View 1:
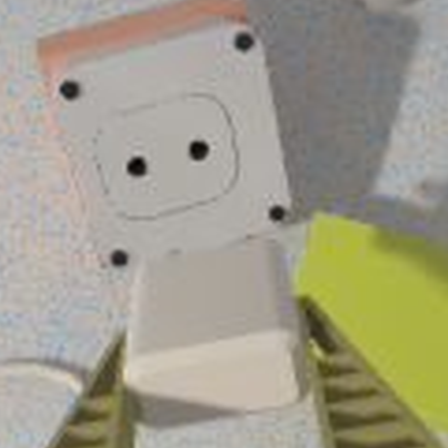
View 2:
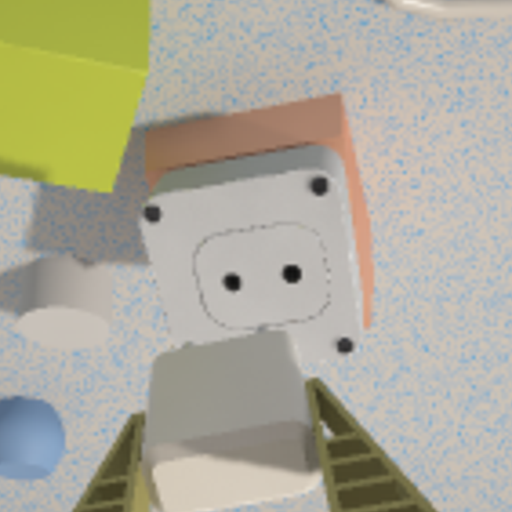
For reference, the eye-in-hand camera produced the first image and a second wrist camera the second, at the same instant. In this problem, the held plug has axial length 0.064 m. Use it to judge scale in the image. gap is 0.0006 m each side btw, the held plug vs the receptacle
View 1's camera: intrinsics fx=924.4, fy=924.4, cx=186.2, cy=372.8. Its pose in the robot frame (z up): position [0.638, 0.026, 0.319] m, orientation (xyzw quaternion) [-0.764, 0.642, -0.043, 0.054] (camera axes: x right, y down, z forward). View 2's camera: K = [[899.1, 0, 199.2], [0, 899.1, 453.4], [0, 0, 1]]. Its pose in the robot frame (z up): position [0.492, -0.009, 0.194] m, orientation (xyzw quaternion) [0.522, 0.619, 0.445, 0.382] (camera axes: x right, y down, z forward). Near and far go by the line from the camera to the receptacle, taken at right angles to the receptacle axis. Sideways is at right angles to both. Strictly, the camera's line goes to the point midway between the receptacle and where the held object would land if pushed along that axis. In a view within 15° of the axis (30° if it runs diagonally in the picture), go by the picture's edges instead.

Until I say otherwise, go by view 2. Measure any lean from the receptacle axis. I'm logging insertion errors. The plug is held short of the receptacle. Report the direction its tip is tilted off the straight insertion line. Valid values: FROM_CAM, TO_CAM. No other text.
FROM_CAM
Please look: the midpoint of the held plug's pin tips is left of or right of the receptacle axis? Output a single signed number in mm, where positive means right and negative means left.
-4.4
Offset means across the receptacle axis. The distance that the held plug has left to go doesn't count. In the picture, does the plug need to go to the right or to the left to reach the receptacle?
It needs to go to the right.
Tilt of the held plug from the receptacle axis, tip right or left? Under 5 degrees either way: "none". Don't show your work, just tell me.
Left
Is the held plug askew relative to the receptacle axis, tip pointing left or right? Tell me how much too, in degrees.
8.7 degrees left
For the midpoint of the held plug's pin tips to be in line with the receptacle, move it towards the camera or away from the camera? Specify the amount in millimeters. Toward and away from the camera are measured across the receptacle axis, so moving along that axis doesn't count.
7.4 mm away
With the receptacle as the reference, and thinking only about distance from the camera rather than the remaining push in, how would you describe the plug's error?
Closer to the camera than the target
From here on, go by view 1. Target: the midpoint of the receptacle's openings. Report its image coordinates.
(168, 158)
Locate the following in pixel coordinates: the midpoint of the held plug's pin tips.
(211, 250)
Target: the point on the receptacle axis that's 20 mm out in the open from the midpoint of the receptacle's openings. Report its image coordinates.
(178, 177)
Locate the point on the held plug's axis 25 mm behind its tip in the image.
(213, 296)
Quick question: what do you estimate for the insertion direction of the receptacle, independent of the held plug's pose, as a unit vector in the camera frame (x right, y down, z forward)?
[-0.17, -0.46, 0.87]
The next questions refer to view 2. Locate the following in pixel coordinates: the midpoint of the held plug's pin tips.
(225, 341)
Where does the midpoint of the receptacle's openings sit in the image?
(261, 278)
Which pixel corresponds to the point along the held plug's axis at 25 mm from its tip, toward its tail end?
(227, 386)
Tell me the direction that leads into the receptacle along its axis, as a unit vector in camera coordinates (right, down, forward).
[0.18, -0.58, 0.80]
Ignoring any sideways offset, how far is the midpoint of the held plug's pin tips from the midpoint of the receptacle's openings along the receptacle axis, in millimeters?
Hard to tell from this far: about 31 to 61 mm. A closer look would settle it.
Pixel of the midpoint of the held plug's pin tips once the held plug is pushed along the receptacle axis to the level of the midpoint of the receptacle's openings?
(254, 253)
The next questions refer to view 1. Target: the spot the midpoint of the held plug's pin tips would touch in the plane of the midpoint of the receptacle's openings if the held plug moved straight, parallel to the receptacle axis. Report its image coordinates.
(176, 185)
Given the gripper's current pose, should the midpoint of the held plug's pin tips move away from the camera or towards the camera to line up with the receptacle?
Towards
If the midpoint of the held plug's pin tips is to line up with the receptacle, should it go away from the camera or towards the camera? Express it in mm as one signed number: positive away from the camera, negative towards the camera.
-8.4
